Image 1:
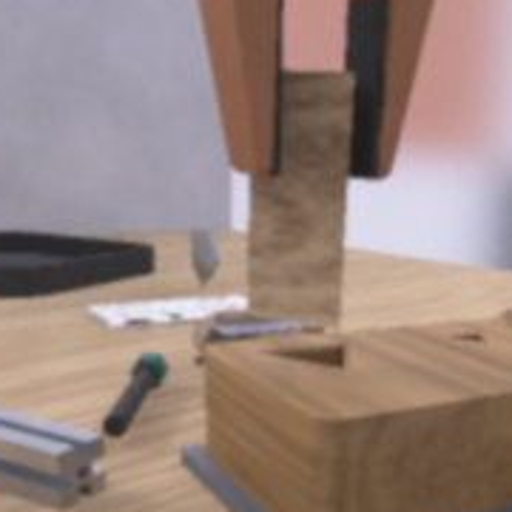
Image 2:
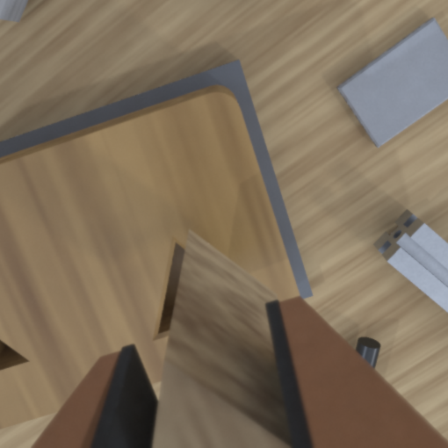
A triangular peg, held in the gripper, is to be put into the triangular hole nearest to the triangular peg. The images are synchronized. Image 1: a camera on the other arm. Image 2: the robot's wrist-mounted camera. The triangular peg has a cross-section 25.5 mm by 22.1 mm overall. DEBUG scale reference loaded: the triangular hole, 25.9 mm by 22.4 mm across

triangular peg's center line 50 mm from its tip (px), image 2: x=208, y=423
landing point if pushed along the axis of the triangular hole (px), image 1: x=305, y=362
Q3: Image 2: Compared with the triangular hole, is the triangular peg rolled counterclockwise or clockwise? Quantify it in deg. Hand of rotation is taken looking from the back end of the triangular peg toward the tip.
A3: counterclockwise, 3 degrees
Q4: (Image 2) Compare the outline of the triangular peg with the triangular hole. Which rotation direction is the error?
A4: Counterclockwise
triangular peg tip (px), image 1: x=306, y=317
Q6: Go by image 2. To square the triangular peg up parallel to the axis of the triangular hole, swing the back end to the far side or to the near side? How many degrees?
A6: 0 degrees
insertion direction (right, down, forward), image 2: [-0.01, -0.27, 0.96]
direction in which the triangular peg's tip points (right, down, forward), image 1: [-0.07, 0.95, 0.31]
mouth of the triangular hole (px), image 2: x=195, y=296
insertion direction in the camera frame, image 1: [-0.06, 0.95, 0.31]
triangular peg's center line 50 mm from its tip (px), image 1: x=315, y=102
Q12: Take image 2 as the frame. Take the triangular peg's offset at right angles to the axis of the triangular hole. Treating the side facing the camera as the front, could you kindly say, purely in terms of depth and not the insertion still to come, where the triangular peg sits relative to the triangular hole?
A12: In front of it
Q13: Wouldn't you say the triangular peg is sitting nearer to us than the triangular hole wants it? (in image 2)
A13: Yes
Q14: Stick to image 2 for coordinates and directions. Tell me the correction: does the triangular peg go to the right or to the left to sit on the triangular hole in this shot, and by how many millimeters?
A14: To the left, 4.3 millimeters
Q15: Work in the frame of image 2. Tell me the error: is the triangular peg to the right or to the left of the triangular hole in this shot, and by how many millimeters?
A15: To the right, 4.3 millimeters
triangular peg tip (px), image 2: x=213, y=285
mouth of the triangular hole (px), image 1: x=317, y=354
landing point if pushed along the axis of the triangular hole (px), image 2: x=213, y=267
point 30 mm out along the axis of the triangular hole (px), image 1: x=321, y=239
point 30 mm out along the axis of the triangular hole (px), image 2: x=189, y=357
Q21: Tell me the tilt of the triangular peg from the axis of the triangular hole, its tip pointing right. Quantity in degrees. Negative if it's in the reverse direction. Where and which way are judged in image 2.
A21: +1
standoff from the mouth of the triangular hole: 11.6 mm
